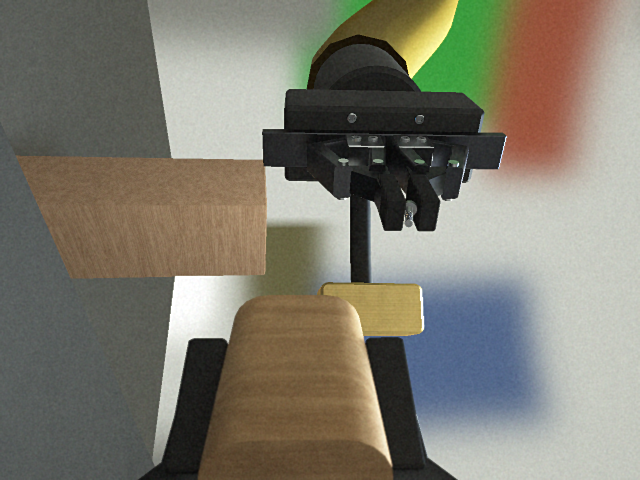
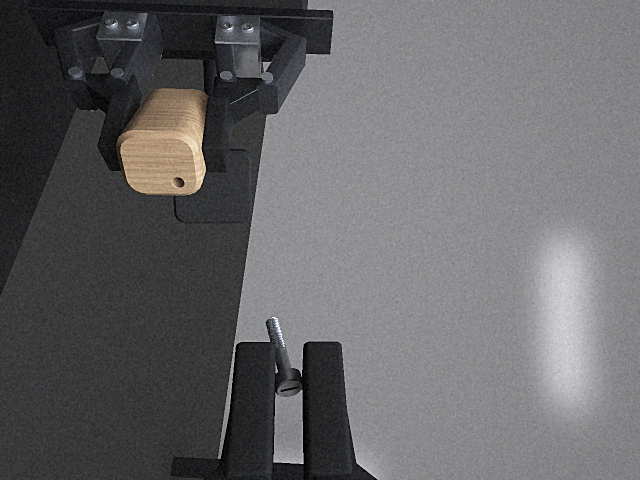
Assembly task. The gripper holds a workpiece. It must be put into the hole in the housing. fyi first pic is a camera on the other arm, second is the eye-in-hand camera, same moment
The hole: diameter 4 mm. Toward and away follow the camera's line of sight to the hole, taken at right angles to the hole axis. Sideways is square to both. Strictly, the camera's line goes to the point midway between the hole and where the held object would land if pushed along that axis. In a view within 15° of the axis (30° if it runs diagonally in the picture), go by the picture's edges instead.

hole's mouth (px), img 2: (178, 182)
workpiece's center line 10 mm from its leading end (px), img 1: (409, 214)

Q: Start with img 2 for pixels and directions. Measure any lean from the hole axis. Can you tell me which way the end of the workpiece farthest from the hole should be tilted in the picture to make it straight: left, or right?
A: Left

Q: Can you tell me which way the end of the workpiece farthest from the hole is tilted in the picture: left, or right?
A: Right
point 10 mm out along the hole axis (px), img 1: (319, 293)
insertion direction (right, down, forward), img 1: [0.04, 0.39, -0.92]

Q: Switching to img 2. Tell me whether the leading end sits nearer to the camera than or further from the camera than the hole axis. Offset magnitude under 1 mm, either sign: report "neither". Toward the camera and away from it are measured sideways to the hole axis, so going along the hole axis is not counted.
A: nearer

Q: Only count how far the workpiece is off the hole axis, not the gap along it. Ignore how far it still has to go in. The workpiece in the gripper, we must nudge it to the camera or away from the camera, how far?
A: Away from the camera, 13.1 mm.
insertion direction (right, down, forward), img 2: [-0.05, -0.60, 0.80]

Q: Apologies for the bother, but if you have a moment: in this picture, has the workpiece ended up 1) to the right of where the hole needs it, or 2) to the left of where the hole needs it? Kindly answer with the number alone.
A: 1
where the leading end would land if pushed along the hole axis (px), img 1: (474, 333)
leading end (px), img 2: (271, 321)
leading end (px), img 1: (408, 223)
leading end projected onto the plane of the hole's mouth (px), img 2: (278, 172)
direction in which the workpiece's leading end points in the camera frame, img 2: [-0.27, -0.60, 0.75]
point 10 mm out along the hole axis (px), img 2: (172, 198)
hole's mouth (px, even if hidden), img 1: (321, 315)
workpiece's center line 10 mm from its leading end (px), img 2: (281, 356)

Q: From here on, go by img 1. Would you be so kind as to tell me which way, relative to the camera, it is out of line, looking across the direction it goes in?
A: Away from the camera

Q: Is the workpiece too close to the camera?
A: No.
